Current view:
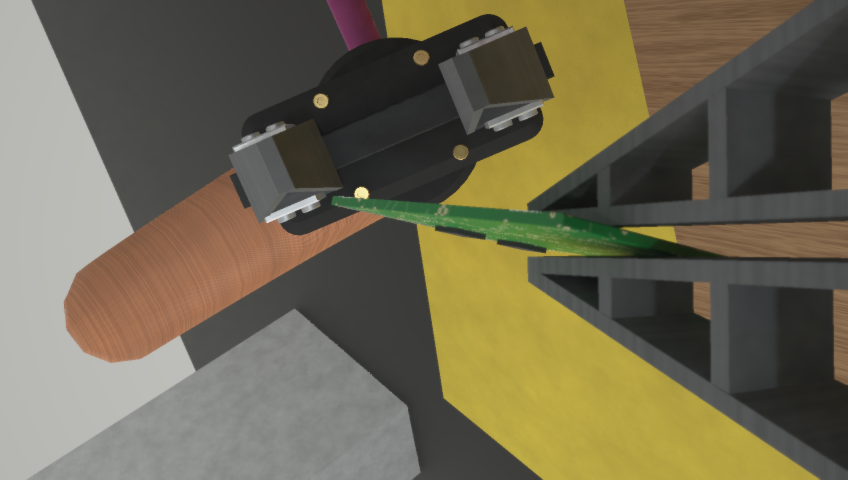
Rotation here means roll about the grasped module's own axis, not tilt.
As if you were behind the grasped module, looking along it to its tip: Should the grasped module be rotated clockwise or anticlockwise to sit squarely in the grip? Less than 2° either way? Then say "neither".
anticlockwise
